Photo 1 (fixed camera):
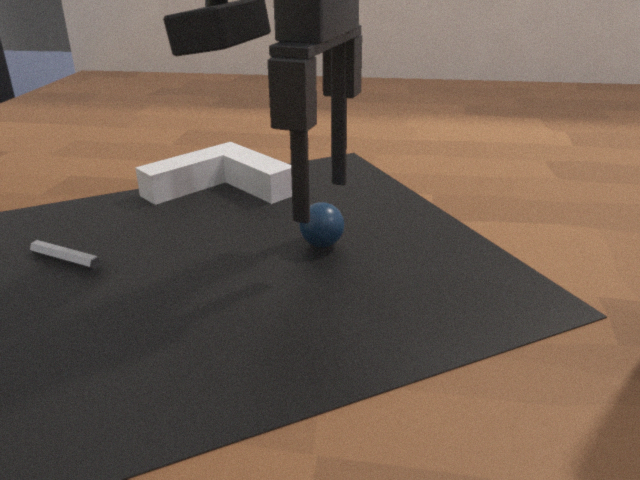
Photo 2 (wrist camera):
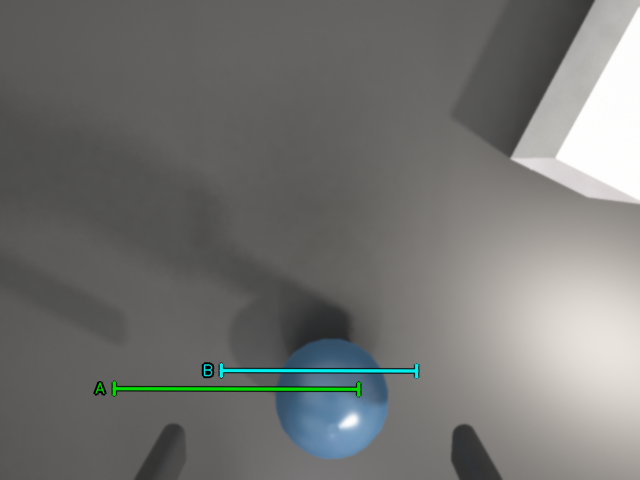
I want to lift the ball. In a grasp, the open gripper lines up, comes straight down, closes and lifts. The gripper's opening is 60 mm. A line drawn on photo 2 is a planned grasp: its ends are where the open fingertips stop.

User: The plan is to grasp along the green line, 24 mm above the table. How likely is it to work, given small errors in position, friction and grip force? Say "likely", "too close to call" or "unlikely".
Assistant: unlikely
